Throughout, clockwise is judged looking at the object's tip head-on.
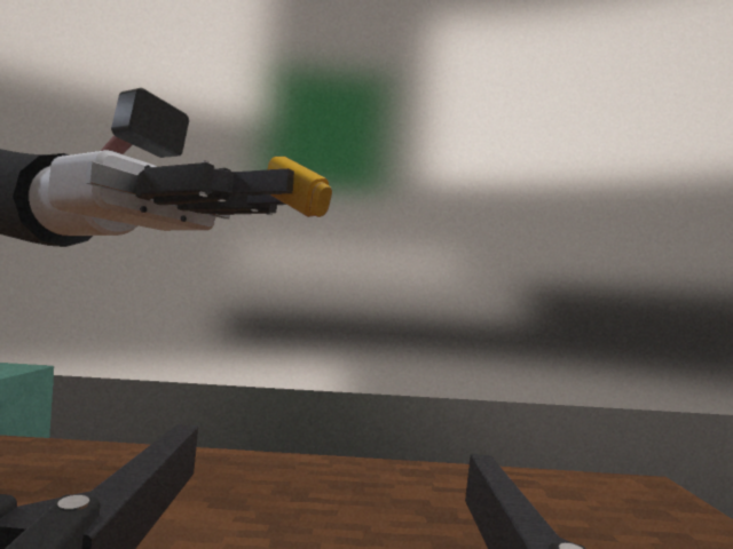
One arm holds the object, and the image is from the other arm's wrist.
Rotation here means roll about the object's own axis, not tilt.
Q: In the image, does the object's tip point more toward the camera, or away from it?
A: Toward

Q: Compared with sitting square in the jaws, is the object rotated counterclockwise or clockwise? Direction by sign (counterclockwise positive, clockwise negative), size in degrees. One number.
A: 20

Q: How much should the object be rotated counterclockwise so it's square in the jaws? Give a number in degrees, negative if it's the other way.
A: -20
